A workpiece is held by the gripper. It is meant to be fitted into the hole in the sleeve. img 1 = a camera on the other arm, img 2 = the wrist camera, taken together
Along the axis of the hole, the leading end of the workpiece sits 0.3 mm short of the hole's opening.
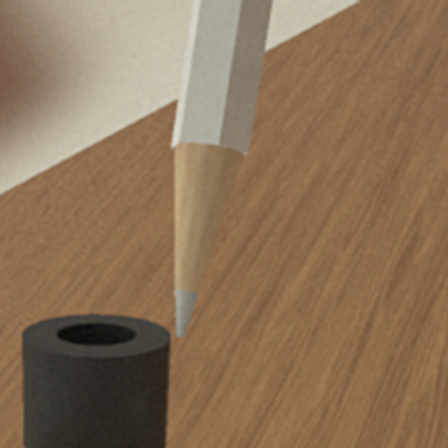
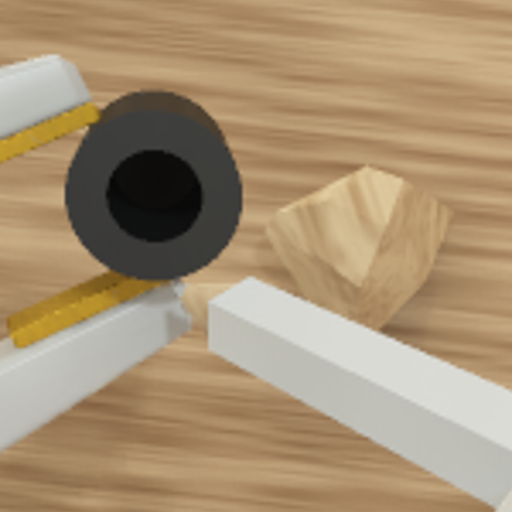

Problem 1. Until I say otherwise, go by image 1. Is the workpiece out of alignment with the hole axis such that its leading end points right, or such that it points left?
left

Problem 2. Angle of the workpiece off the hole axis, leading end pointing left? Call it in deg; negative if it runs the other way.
7

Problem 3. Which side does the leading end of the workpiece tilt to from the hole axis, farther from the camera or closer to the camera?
closer

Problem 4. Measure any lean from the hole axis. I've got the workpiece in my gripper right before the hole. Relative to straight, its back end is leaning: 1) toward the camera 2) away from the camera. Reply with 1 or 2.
2

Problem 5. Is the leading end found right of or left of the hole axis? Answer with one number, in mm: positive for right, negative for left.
10.5

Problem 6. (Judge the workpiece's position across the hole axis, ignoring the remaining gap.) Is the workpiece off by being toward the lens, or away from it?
Toward the lens, 1.3 mm.
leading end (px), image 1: x=180, y=336
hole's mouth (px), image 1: x=96, y=334
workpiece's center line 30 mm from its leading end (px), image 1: x=219, y=87
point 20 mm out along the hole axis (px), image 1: x=98, y=170
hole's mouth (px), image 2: x=154, y=196
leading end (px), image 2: x=178, y=289
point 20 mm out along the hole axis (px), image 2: x=154, y=216
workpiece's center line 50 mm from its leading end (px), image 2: x=353, y=376
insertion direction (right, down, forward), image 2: [-0.27, -0.19, 0.95]
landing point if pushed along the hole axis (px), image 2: x=178, y=288
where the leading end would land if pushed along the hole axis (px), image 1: x=179, y=339
